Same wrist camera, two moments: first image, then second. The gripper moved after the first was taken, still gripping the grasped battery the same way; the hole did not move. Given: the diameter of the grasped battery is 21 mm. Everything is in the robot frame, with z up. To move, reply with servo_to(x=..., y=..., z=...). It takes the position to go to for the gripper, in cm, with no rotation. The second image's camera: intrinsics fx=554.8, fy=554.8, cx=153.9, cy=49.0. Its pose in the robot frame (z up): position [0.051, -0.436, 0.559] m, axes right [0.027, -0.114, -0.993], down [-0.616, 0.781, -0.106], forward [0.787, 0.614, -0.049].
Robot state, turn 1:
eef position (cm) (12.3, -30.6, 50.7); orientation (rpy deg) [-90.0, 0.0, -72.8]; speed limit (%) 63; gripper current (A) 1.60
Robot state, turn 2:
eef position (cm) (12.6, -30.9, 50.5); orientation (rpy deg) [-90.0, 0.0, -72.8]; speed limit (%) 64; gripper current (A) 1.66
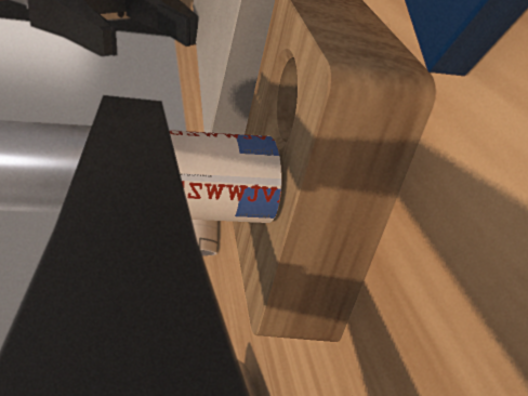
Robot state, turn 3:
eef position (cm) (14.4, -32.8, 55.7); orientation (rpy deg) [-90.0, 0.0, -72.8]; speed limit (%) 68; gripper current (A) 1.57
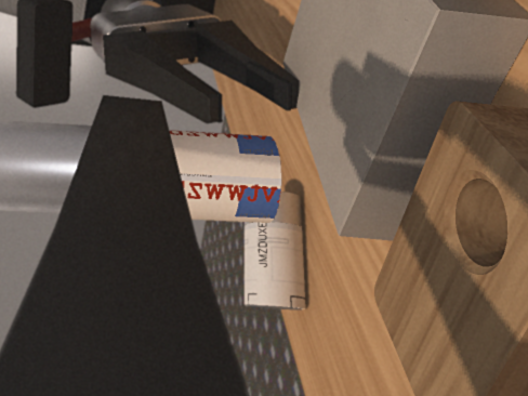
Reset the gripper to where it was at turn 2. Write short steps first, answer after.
Now at (14.4, -32.8, 55.7)
Move by (-1.8, 1.9, -5.2)
x: 14.4 - 1.8 = 12.6
y: -32.8 + 1.9 = -30.9
z: 55.7 - 5.2 = 50.5
Answer: servo_to(x=12.6, y=-30.9, z=50.5)

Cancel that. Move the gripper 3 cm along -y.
servo_to(x=14.4, y=-35.8, z=55.7)

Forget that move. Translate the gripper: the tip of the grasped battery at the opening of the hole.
servo_to(x=14.1, y=-32.3, z=50.4)
